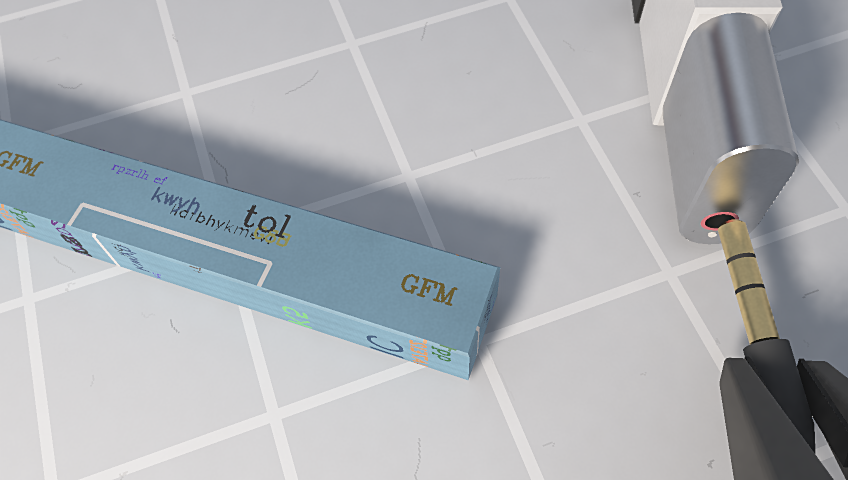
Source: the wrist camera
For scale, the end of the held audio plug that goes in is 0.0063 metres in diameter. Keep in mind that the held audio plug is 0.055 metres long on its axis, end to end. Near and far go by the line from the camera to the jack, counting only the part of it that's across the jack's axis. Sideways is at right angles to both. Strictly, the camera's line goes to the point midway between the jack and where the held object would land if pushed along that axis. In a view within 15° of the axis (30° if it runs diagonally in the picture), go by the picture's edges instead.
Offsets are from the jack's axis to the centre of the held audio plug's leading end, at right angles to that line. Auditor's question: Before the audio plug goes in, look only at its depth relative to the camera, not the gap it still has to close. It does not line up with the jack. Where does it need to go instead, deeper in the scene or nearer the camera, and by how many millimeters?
Deeper in the scene, 1.5 mm
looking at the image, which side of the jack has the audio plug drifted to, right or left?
right
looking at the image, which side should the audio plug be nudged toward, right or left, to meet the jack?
left
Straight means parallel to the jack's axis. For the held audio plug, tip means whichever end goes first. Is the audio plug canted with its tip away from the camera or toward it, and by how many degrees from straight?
Tip toward the camera, 6.4°
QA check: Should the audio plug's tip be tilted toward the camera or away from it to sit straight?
The tip should be tilted 6.4° away from the camera.
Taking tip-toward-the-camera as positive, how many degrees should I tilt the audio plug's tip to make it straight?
-6.4 degrees
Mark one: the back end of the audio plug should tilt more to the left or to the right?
left
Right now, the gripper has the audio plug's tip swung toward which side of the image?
Left
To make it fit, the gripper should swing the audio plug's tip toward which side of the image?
Right
